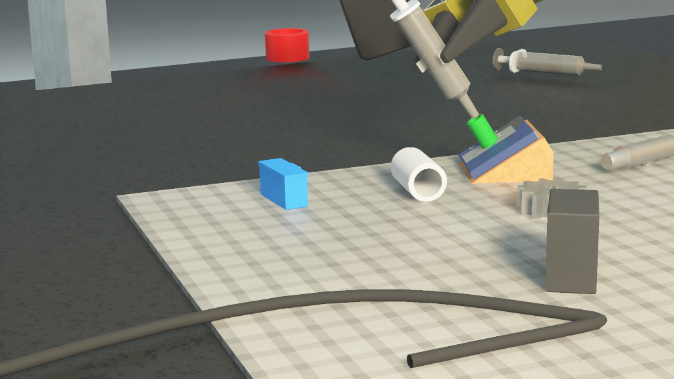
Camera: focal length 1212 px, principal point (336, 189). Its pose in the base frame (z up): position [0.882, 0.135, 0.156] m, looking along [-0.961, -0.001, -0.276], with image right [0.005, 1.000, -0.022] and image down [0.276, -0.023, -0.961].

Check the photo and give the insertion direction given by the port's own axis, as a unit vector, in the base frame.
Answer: [-0.03, 0.53, -0.85]
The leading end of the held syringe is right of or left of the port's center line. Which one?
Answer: right
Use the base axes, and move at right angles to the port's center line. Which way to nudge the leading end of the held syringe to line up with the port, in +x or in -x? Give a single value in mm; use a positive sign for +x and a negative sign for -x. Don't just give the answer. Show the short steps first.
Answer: Move right ≈ -1.0 mm, along [-0.02, 0.85, 0.53]
Move away from the camera ≈ 19.2 mm, along [-1.00, -0.03, 0.02]
x: -1.0 × -0.02 + 19.2 × -1.0 = -19.2 mm
Answer: -19.2
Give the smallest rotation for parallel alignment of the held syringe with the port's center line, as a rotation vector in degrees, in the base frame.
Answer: [-1, 2, 1]
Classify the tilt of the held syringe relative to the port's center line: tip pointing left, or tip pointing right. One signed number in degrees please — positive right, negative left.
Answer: 1
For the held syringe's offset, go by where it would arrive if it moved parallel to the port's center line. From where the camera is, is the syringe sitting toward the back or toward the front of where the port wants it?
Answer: front
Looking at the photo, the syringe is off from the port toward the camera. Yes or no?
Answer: Yes
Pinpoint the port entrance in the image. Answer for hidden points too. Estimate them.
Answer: (474, 118)
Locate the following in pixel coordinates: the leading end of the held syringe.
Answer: (475, 116)
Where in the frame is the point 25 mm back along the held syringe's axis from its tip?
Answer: (446, 72)
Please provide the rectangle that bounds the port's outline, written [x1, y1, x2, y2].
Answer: [468, 115, 480, 122]
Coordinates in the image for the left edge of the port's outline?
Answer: (468, 122)
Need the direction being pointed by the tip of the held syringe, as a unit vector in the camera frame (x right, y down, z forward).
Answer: [0.56, 0.80, 0.21]
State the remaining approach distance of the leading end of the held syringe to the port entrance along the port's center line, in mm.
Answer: 6.3 mm
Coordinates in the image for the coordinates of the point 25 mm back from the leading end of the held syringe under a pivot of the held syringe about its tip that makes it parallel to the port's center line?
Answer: (447, 72)
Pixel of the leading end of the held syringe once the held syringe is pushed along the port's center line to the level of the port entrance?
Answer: (482, 127)
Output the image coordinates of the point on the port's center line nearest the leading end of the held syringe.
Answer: (467, 108)
